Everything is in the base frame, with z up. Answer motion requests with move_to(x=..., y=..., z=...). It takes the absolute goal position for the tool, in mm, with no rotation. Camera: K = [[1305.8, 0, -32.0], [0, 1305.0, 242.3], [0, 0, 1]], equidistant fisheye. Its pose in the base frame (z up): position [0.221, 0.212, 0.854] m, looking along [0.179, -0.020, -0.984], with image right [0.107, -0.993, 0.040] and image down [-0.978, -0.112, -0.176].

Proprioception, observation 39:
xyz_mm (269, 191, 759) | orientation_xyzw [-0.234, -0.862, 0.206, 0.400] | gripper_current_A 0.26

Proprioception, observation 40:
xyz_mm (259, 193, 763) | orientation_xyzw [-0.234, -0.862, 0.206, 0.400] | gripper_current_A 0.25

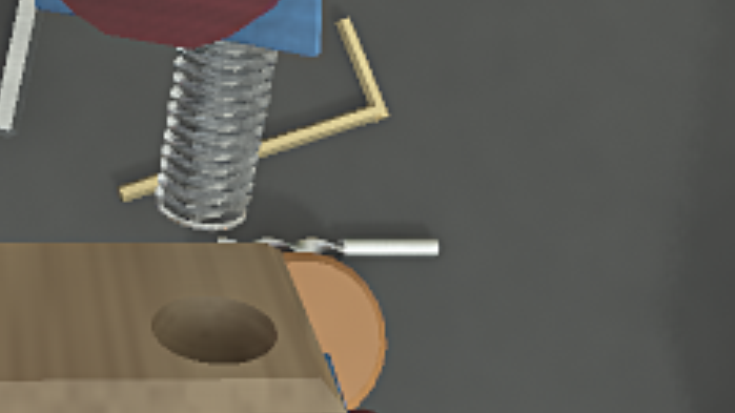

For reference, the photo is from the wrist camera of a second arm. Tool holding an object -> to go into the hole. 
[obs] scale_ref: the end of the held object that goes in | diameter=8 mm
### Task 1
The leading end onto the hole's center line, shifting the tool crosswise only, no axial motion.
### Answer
move_to(x=250, y=194, z=775)
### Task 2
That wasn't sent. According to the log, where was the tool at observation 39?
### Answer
(269, 191, 759)
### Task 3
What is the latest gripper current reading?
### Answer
0.25 A
